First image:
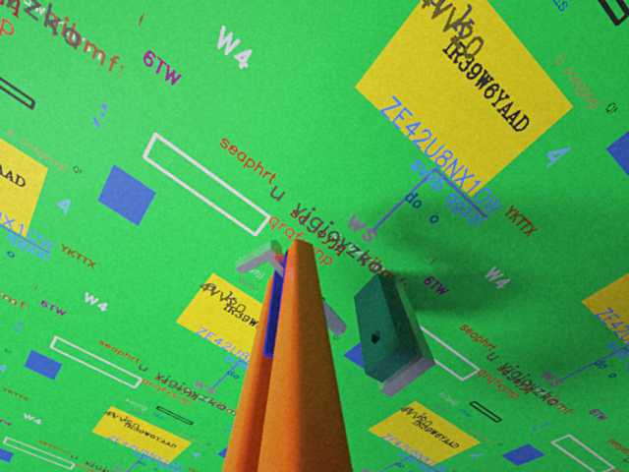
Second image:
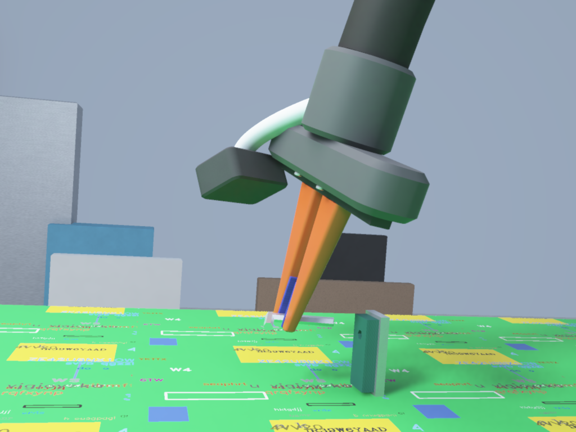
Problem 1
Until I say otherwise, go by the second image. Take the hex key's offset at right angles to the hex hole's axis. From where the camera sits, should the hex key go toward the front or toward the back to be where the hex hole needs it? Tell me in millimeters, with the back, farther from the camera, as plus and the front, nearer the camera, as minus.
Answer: +1 mm
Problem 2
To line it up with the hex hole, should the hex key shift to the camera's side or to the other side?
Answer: the other side
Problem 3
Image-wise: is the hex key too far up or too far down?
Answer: Too far up
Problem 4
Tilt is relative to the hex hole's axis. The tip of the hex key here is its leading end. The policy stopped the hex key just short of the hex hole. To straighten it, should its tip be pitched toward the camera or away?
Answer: Its tip should be pitched away from the camera.
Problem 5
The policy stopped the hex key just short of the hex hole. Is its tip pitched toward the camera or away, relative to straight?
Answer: Its tip is pitched toward the camera.
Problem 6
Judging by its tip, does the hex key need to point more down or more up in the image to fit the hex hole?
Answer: up
